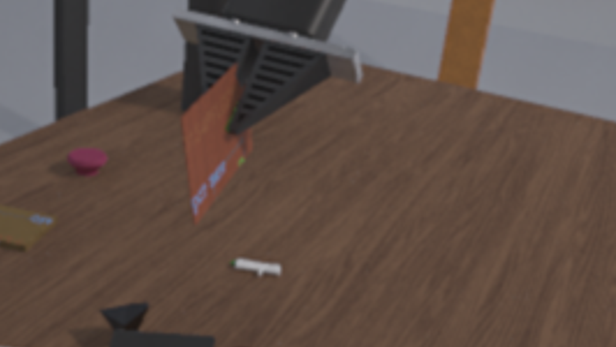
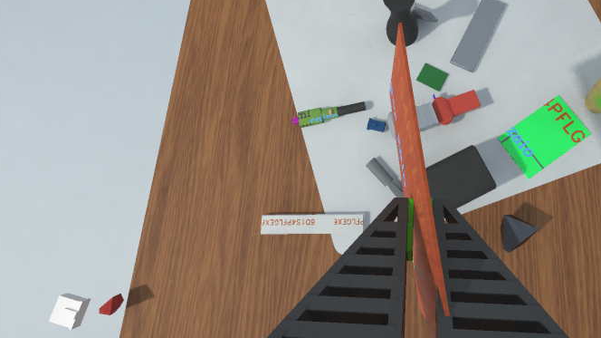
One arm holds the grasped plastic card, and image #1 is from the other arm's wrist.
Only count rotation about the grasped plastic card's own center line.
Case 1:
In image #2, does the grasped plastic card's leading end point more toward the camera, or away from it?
Away
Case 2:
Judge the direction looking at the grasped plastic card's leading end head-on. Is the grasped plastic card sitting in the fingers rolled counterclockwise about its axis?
Yes
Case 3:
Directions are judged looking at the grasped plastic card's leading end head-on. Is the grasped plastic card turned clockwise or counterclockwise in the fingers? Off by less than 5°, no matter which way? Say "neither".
Counterclockwise
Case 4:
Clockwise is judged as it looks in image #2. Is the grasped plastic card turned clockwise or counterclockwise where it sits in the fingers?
Clockwise
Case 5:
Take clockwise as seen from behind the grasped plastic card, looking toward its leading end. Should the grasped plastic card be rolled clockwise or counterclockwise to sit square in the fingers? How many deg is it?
Counterclockwise, 8.4°
